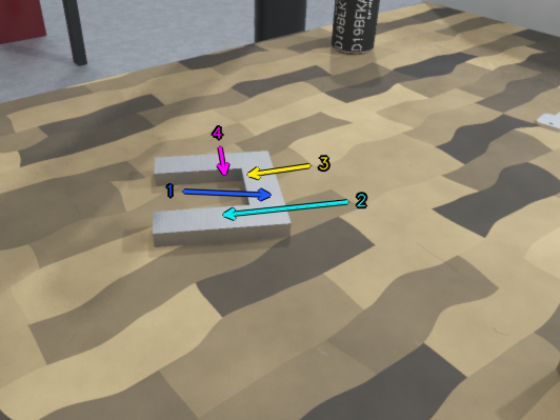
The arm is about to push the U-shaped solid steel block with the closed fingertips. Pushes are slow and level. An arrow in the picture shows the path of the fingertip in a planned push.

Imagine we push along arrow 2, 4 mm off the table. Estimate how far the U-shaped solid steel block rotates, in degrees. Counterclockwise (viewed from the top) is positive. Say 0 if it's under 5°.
-34

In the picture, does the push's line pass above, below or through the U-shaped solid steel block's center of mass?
Below it

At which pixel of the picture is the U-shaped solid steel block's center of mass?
(226, 193)

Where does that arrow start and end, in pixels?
From (346, 202) to (225, 214)
